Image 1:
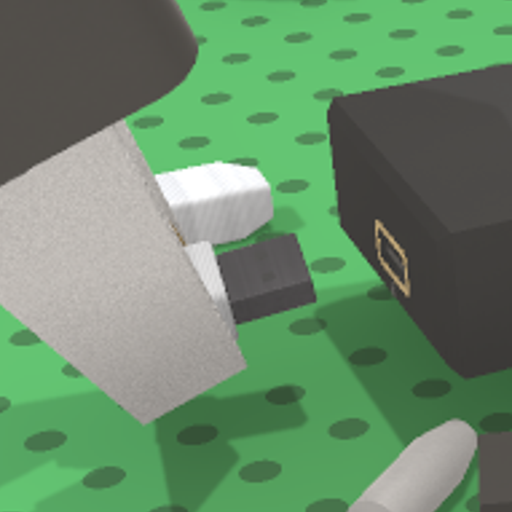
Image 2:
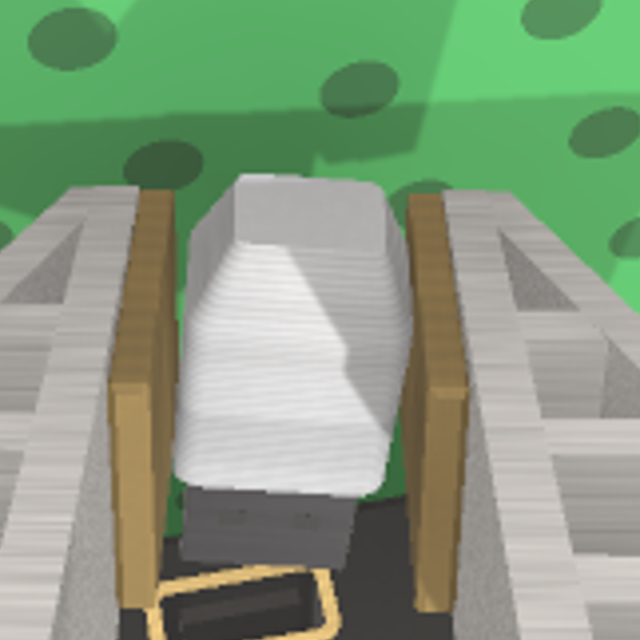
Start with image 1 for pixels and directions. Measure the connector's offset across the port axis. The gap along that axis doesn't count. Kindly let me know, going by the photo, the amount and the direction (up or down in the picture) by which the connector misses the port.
Up, 1.4 mm
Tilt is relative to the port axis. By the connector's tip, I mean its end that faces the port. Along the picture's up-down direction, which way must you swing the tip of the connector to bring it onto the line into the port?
Downward
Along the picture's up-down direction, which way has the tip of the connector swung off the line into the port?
Upward
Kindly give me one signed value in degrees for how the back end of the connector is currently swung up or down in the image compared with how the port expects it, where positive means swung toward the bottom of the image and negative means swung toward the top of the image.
+3.4°
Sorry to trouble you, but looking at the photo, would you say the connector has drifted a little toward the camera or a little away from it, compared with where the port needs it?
away
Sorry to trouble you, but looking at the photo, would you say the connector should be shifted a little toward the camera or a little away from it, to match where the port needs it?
toward
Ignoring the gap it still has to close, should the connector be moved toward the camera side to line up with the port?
Yes
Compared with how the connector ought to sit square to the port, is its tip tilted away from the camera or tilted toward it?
Toward it
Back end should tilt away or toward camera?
toward
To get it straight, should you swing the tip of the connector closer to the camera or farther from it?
farther
